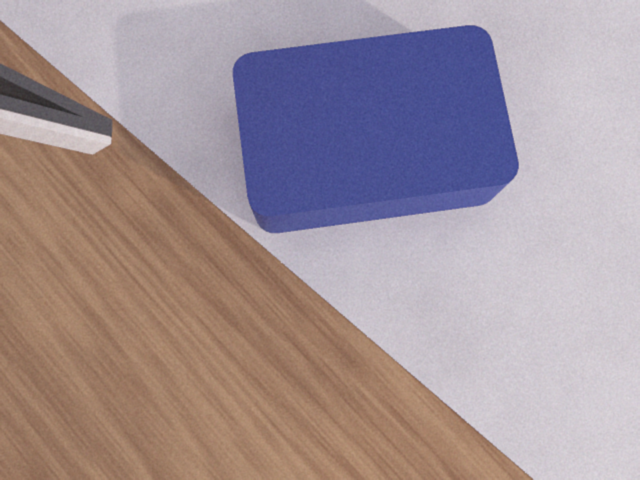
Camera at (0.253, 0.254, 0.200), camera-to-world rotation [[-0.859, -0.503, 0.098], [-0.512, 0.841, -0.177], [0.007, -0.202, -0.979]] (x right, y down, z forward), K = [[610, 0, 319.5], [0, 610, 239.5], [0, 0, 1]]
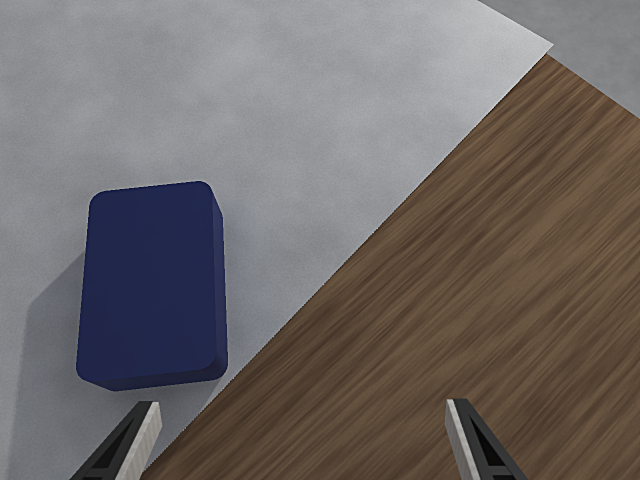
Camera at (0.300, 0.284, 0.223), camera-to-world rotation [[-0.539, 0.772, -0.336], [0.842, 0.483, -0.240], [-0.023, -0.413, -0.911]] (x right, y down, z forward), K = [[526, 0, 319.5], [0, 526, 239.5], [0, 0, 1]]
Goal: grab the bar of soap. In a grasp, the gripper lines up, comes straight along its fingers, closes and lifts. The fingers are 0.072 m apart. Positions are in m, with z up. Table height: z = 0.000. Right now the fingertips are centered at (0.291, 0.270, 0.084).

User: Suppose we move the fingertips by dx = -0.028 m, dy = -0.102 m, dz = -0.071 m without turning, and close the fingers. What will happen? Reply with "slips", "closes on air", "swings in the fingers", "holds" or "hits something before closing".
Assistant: holds

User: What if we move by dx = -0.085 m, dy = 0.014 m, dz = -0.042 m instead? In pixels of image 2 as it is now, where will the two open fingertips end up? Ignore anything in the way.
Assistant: (368, 246) and (562, 244)

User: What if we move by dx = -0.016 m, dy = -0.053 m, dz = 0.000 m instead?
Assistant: (55, 261) and (304, 258)
